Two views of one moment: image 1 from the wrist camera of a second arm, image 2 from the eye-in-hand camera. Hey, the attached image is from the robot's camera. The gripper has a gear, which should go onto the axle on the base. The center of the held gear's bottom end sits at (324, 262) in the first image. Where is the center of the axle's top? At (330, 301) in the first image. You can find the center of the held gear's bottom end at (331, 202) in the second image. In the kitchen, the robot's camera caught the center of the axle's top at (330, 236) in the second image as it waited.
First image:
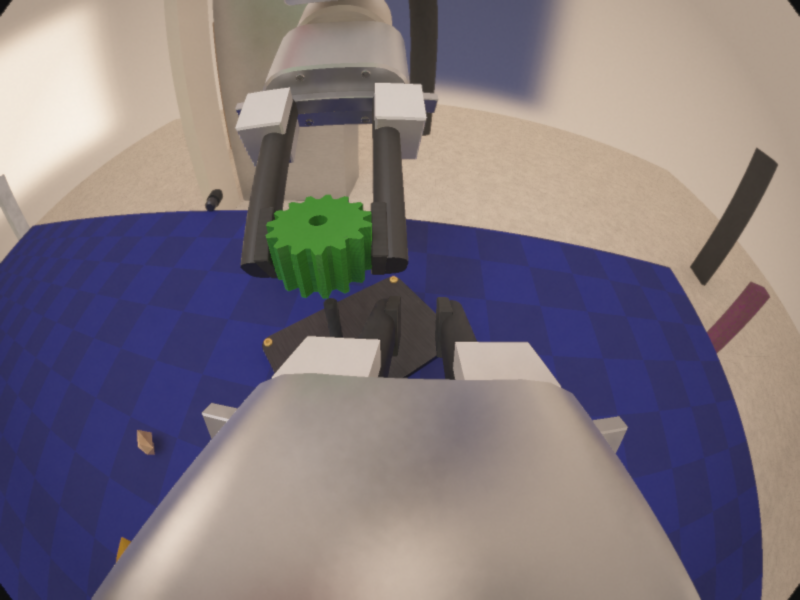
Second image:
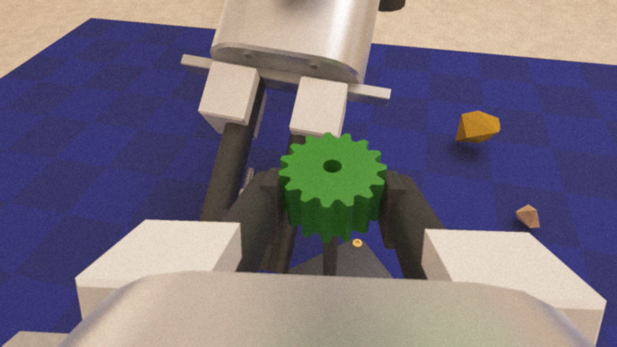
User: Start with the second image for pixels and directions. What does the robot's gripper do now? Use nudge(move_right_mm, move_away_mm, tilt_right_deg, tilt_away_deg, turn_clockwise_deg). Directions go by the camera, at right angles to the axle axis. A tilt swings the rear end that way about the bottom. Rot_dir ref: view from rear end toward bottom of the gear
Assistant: nudge(0.0, 0.1, 0, 0, 0)
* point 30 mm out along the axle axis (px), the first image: (322, 251)
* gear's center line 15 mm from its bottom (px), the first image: (319, 233)
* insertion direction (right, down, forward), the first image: [-0.06, 0.67, 0.74]
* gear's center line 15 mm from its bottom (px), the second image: (332, 177)
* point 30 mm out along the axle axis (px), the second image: (331, 192)
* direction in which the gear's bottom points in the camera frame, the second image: [0.03, 0.70, 0.71]
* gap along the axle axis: 23.8 mm
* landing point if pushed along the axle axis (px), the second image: (330, 236)
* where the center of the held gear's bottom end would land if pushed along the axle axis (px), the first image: (330, 301)
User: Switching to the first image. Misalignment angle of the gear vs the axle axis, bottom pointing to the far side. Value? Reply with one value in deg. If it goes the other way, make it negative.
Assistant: 0
